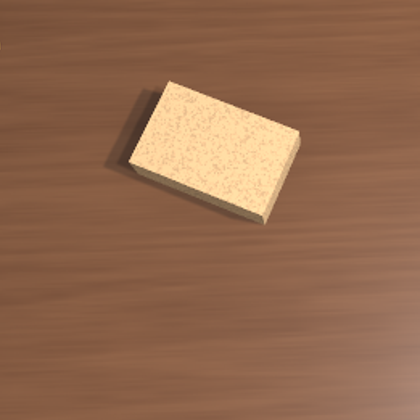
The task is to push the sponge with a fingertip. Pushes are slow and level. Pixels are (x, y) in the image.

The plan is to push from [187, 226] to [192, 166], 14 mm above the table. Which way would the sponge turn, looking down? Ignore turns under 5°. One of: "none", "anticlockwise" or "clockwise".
clockwise
